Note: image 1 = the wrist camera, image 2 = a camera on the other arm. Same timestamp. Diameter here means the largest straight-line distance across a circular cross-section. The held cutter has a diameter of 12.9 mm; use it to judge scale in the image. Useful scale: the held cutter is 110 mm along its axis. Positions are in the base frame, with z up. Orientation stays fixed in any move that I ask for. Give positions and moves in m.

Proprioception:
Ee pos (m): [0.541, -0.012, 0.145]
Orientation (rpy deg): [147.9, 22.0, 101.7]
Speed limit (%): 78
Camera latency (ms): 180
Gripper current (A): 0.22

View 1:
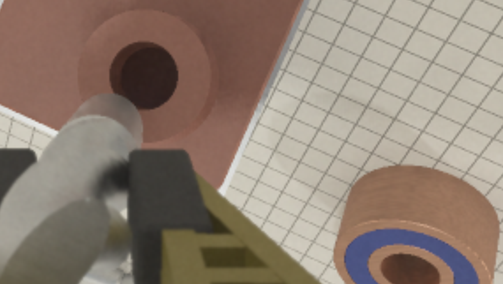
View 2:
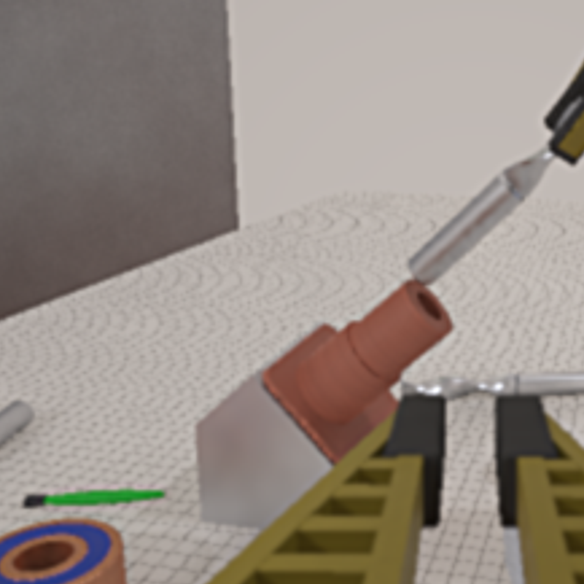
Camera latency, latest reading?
180 ms

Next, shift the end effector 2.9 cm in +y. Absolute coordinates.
[0.541, 0.017, 0.145]
